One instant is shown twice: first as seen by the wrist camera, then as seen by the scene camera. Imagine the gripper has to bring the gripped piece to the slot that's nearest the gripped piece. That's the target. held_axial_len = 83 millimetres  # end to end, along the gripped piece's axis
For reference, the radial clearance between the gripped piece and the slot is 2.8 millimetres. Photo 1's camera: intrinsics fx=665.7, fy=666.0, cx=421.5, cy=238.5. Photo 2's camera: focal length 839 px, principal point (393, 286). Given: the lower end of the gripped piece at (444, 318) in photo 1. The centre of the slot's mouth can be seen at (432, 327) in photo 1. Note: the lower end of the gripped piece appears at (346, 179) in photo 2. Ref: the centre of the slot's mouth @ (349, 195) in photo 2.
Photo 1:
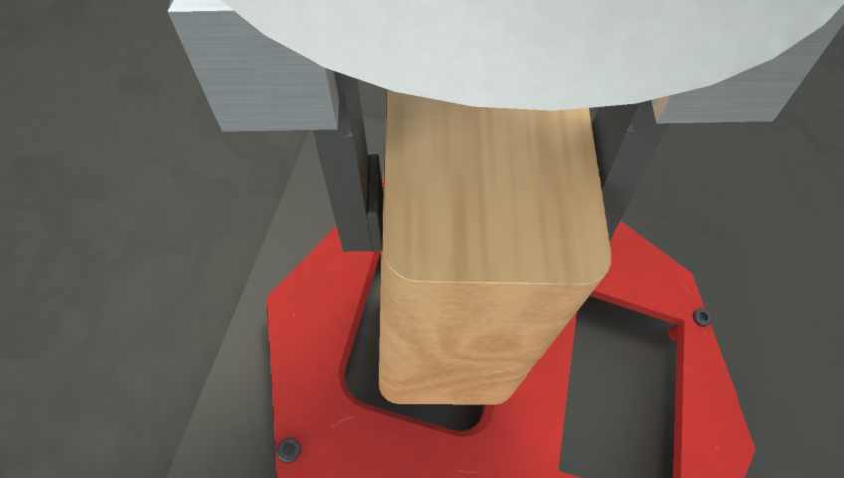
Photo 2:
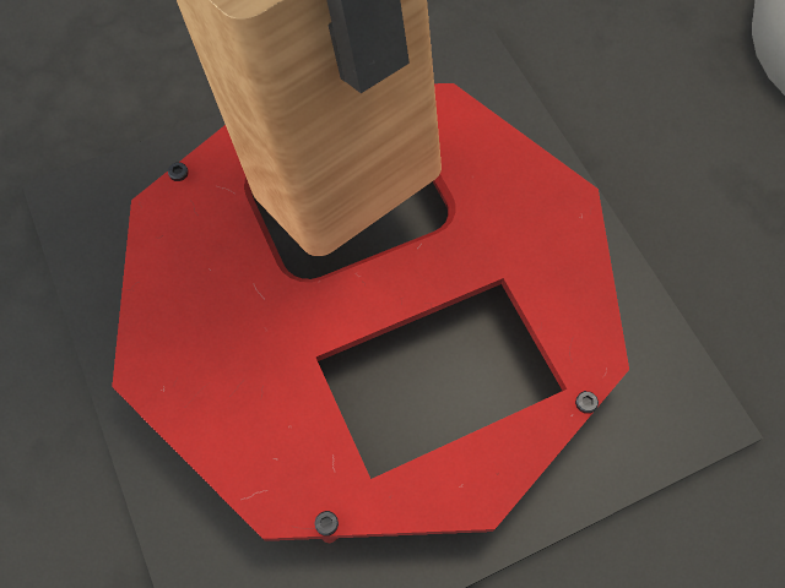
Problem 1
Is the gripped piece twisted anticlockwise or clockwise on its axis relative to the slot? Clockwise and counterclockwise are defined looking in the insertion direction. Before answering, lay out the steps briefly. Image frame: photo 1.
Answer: Across its tip, its midline runs from (380, 317) to (508, 318)
Matched to the slot, that would run from (382, 302) to (507, 333)
So it's rolled about 14° anticlockwise
Final answer: anticlockwise
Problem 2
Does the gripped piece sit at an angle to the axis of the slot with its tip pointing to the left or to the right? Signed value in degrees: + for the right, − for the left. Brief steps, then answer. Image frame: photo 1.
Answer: Tip at (444, 318)
50 mm back along its center line: (467, 238)
If it were straight, that would be at (507, 235)
The difference has a component of 38.9 px to the left
At about 4.43 px/mm, that's 38.9 / 4.43 = 8.8 mm
Its top leans asin(8.8 / 50) = 10° that way, so its tip points to the right
Final answer: 10
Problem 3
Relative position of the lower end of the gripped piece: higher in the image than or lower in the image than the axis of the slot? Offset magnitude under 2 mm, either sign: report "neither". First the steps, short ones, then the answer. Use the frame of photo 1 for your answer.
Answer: Tip at (444, 318), slot at (432, 327)
Gap along the axis ≈ 11.5 mm
Pushed straight in, it lands at (434, 331)
Its miss has a component of 4.2 px toward the bottom of the picture
Scale that way ≈ 3.19 px/mm
Offset = 4.2 / 3.19 = 1.3 mm
Final answer: neither
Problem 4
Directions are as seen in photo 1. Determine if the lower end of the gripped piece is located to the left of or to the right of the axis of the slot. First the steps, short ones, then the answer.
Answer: Tip at (444, 318), slot at (432, 327)
Gap along the axis ≈ 11.5 mm
Pushed straight in, it lands at (434, 331)
Its miss has a component of 2.3 px to the right
Scale that way ≈ 3.27 px/mm
Offset = 2.3 / 3.27 = 0.7 mm
Final answer: right
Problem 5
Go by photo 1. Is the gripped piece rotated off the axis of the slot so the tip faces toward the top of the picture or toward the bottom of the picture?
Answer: up
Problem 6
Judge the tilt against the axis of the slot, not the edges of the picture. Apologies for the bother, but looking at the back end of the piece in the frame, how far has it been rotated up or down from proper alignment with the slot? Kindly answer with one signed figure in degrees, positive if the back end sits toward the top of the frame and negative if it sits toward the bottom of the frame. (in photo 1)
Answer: -2°
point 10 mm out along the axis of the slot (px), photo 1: (440, 315)
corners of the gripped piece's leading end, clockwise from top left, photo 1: (381, 239), (503, 242), (514, 405), (378, 404)
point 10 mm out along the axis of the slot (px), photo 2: (348, 178)
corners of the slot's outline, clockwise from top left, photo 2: (242, 173), (400, 116), (458, 218), (293, 284)
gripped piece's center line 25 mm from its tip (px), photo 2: (332, 120)
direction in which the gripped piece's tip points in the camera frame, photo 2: [0.10, 0.53, 0.84]
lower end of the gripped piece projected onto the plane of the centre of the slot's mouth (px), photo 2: (347, 199)
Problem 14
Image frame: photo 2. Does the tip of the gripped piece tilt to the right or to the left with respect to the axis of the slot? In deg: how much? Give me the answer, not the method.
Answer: 7° right
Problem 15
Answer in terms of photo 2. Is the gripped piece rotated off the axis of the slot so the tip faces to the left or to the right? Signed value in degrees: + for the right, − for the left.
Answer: 7
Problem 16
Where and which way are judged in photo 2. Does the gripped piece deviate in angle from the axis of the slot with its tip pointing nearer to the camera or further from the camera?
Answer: nearer
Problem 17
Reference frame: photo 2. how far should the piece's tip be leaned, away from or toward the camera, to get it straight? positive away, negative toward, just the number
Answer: +7°
